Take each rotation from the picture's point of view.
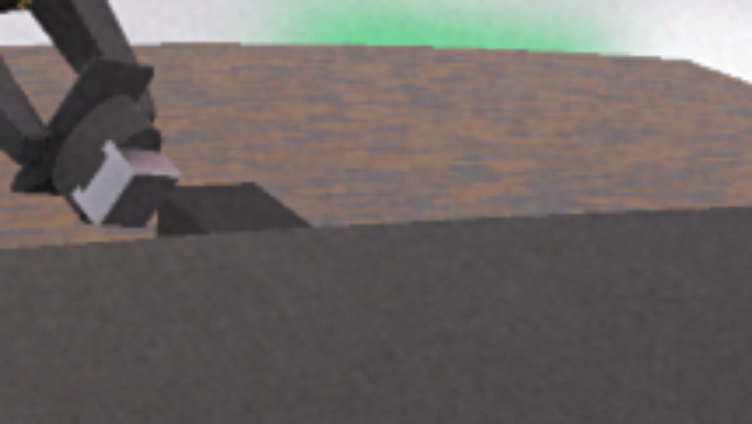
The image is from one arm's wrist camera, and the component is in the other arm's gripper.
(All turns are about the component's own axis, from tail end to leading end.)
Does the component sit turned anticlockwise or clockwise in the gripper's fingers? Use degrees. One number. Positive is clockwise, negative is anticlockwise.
22
